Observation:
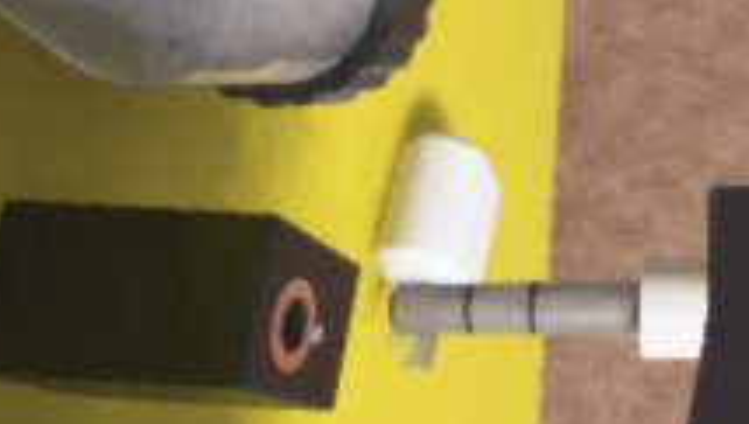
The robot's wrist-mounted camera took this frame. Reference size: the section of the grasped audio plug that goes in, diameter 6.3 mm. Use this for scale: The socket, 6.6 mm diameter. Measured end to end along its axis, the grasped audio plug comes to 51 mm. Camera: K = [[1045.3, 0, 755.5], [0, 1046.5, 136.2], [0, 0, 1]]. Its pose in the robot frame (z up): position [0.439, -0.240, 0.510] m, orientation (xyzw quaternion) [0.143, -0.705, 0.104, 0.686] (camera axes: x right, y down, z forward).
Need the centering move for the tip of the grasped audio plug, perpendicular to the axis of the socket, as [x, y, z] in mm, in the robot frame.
[2.8, 3.0, 0.0]
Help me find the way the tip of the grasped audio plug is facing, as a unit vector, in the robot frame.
[0.05, 0.07, -1.00]
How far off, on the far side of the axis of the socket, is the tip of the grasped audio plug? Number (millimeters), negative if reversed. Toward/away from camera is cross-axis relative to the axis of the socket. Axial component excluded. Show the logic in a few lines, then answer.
Tip at [393, 308], socket at [294, 324]
Gap along the axis ≈ 10.3 mm
Pushed straight in, it lands at [309, 304]
Its miss has a component of 12.4 px away from the camera
Scale that way ≈ 3.82 px/mm
Offset = 12.4 / 3.82 = 3.2 mm
=> +3.2
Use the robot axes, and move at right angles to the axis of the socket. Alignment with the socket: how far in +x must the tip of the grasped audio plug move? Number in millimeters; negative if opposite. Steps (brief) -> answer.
Move down in the image ≈ 2.5 mm, along [-0.16, 0.99, 0.00]
Move away from the camera ≈ -3.3 mm, along [-0.99, -0.16, 0.00]
x: 2.5 × -0.16 + -3.3 × -0.99 = 2.9 mm
=> +2.9
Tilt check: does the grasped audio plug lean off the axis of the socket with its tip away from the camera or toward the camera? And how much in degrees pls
3° toward
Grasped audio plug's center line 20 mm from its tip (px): [561, 307]
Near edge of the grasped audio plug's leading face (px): [387, 308]
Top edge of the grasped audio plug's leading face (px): [394, 290]
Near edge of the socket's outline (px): [280, 324]
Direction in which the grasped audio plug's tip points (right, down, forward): [-1.00, 0.00, -0.03]
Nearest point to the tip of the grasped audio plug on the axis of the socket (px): [380, 329]
